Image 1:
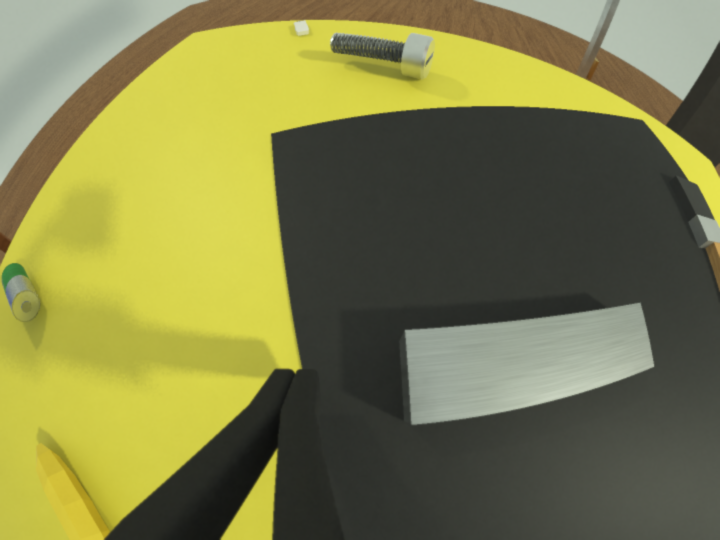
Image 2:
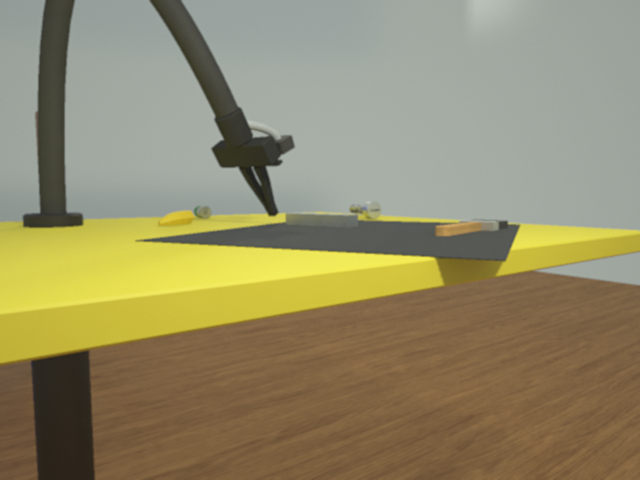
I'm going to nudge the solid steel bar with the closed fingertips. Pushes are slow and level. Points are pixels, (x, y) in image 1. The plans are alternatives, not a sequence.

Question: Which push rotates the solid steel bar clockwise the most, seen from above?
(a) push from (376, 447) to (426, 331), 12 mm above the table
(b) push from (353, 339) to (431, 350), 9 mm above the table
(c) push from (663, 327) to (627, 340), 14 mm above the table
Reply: (a)
